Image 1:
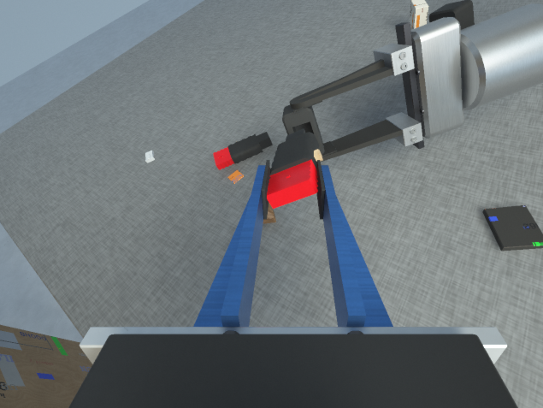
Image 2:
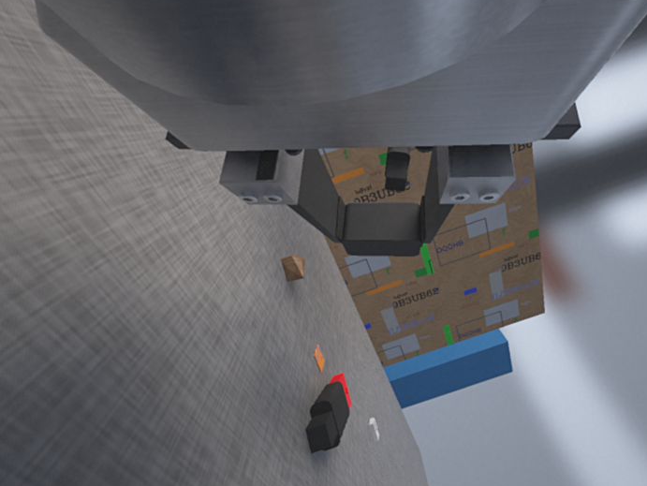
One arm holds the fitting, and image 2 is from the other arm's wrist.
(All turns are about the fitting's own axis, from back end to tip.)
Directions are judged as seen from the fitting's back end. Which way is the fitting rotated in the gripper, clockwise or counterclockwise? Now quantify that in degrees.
Counterclockwise, 25 deg

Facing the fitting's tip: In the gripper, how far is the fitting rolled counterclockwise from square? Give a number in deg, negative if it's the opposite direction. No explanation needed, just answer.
-25
